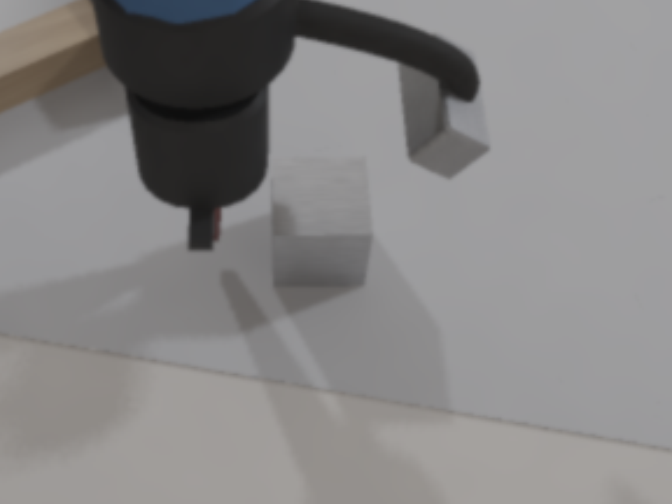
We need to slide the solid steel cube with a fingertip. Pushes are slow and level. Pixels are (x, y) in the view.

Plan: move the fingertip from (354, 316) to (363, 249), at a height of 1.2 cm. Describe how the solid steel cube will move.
It slides, and turns counterclockwise by about 30° (seen from above).
